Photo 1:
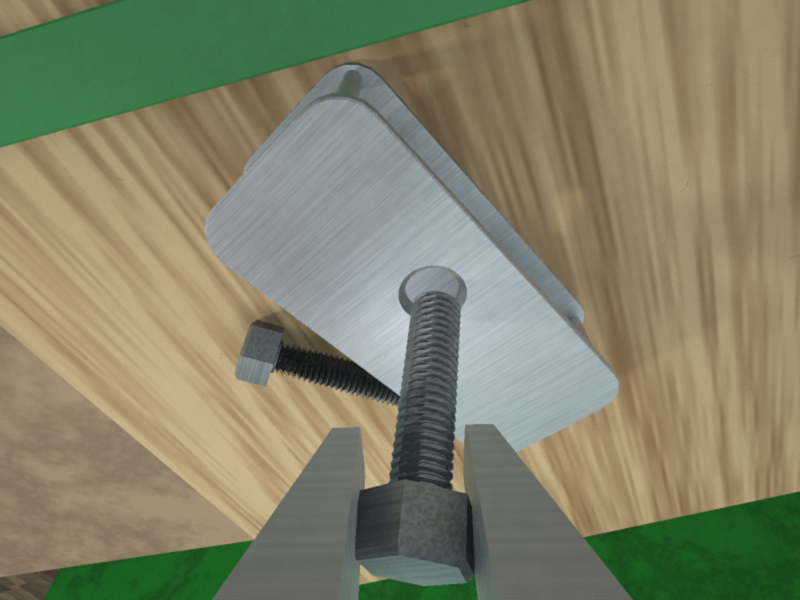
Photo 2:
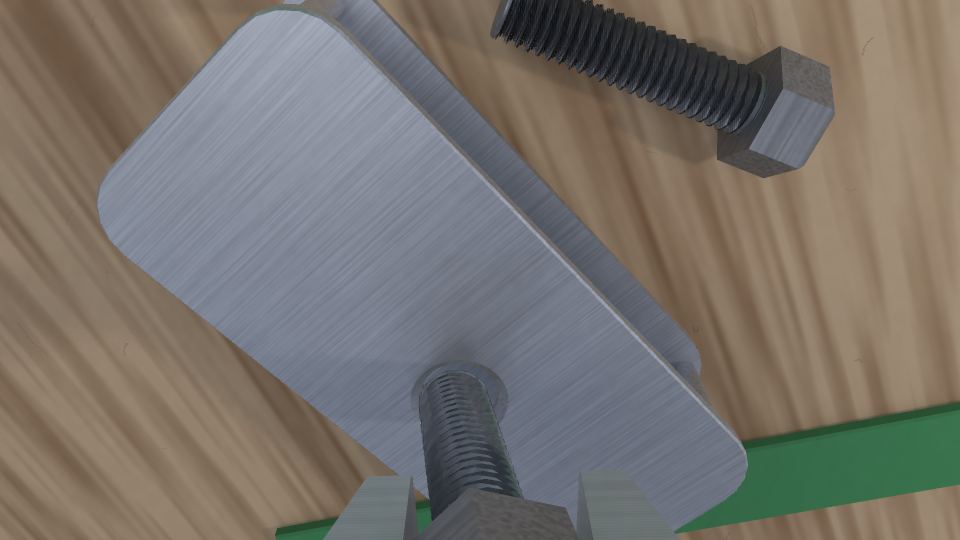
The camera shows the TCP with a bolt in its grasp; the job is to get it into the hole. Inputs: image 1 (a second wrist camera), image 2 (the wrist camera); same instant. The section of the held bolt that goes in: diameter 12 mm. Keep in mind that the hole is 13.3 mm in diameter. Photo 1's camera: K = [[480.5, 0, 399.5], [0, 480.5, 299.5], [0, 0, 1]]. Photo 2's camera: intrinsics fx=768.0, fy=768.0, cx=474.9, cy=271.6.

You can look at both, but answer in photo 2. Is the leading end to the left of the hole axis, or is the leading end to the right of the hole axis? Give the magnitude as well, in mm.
0.9 mm left

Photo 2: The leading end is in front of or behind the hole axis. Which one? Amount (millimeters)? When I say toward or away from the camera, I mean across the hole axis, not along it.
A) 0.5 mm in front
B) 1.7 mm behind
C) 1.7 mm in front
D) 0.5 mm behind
C

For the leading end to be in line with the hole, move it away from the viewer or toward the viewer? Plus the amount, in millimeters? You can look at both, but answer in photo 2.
1.7 mm away

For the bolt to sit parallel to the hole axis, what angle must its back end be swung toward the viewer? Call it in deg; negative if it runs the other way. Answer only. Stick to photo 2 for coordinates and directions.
-13

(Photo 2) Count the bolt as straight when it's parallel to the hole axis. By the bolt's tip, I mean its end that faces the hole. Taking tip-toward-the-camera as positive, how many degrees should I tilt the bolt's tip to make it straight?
13 degrees

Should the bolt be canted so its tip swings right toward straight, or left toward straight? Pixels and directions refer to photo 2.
Right

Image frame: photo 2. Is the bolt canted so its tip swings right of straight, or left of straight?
Left
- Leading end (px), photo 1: (436, 306)
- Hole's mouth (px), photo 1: (432, 294)
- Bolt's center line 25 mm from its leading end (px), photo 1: (428, 397)
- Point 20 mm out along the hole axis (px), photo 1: (438, 349)
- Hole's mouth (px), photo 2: (459, 401)
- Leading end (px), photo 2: (453, 401)
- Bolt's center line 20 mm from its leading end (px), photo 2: (466, 458)
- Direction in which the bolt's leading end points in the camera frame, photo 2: [-0.12, -0.24, 0.96]
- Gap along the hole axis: 2.4 mm
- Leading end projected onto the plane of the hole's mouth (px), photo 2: (454, 392)
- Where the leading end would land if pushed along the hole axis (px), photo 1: (435, 300)

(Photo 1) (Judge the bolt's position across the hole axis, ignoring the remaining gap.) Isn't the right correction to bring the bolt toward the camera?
Yes

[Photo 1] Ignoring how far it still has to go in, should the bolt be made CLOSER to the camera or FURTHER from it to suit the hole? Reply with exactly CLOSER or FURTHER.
CLOSER
